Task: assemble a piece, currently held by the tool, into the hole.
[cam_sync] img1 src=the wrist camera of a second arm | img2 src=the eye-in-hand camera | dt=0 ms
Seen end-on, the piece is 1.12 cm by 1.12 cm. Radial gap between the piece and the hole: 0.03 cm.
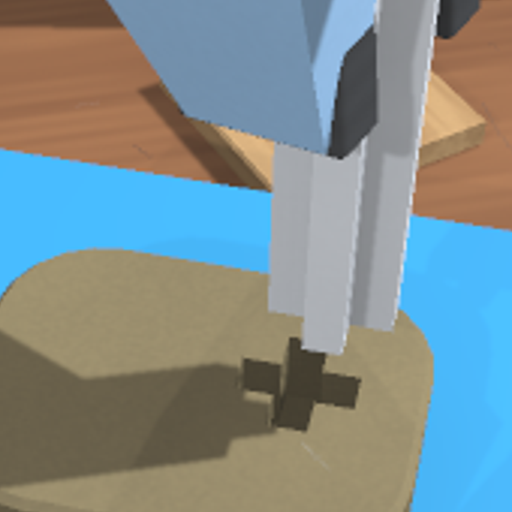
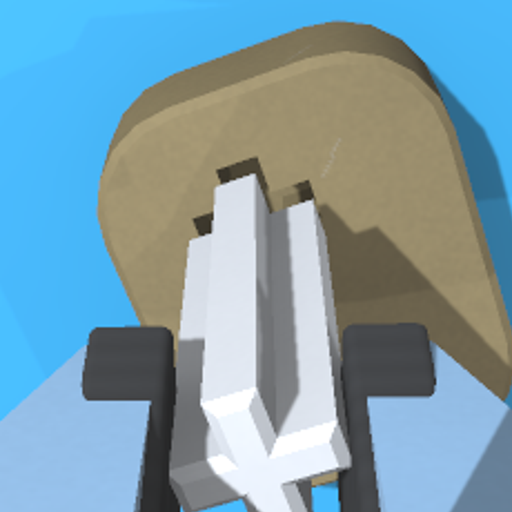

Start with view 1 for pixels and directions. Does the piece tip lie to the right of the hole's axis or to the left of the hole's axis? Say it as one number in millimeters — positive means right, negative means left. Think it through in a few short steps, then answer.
Tip at [332, 313], hole at [297, 383]
Gap along the axis ≈ 11.2 mm
Pushed straight in, it lands at [325, 396]
Its miss has a component of 28.8 px right
Scale that way ≈ 10.38 px/mm
Offset = 28.8 / 10.38 = 2.8 mm
=> 2.8

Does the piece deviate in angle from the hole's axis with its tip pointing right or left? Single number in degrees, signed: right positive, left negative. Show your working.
Tip at [332, 313]
10 mm back along its center line: [339, 230]
If it were straight, that would be at [340, 230]
The difference has a component of 0.0 px left
At about 11.83 px/mm, that's 0.0 / 11.83 = 0.0 mm
Its rear end leans asin(0.0 / 10) = 0° that way
=> 0

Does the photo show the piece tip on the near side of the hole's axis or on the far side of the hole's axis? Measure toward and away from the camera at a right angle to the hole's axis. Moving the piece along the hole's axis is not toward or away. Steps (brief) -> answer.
View 1: tip at [332, 313], hole at [297, 383]
View 2: tip at [257, 234], hole at [257, 218]
Let g be the gap along the axis, d the offset away from view 1's camera, and s the offset to the right in view 1
s ≈ 2.8 mm
In view 1 it looks 6.4 mm out along the axis: 0.67 g + 0.74 d - 0.01 s = 6.4
In view 2 it looks 0.0 mm across the axis (right is positive): -0.89 d - 0.45 s = 0.0
Solving: g = 11.2 mm, d = -1.4 mm
=> Near side

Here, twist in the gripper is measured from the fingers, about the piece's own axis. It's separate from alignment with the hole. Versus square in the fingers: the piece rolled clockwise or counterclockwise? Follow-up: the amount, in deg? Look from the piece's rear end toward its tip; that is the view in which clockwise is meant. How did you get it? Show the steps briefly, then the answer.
Across its tip, its midline runs from [280, 304] to [386, 322]
Square in the fingers, that would run from [286, 293] to [380, 334]
So it's rolled about 19° counterclockwise
=> Counterclockwise, 19°
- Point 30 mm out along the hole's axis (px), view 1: [313, 133]
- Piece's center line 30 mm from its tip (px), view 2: [258, 412]
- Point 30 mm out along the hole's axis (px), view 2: [258, 371]
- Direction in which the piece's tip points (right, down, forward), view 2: [0.01, -0.51, 0.86]
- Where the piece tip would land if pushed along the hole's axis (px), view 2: [256, 187]

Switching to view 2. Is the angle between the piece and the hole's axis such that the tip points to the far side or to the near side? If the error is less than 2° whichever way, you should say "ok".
ok
